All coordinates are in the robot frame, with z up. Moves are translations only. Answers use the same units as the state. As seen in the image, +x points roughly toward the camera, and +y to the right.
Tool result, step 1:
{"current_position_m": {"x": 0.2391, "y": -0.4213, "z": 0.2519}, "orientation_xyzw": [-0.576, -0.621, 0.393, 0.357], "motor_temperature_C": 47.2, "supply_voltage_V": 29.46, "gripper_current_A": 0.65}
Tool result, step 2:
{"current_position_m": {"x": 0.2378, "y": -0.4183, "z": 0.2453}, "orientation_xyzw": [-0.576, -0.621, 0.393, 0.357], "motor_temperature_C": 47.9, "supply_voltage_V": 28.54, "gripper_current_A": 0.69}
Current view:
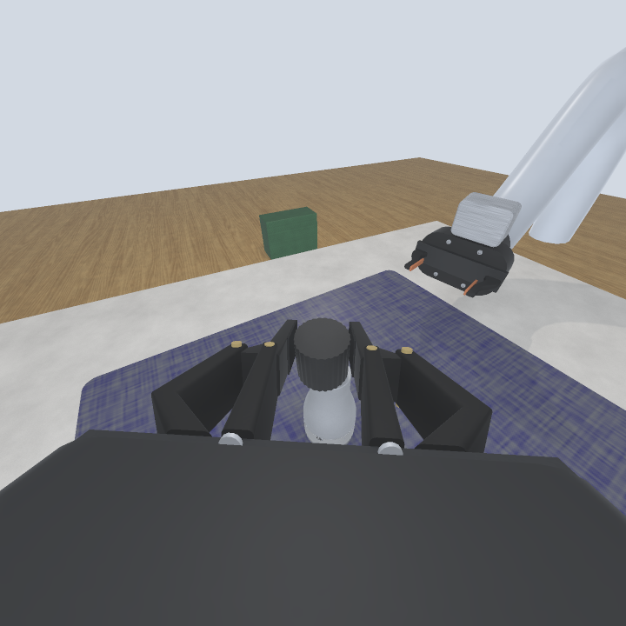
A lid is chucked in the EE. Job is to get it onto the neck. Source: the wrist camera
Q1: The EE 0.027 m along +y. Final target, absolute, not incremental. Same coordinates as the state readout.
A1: {"x": 0.2378, "y": -0.3913, "z": 0.2453}
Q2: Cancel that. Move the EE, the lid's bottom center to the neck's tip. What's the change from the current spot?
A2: {"x": -0.0010, "y": 0.0053, "z": -0.0029}
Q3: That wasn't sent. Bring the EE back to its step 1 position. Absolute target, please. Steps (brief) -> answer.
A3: Now at {"x": 0.2378, "y": -0.4183, "z": 0.2453}
Move by {"x": 0.0013, "y": -0.0030, "z": 0.0066}
x: 0.2378 + 0.0013 = 0.2391
y: -0.4183 - 0.0030 = -0.4213
z: 0.2453 + 0.0066 = 0.2519
Answer: {"x": 0.2391, "y": -0.4213, "z": 0.2519}
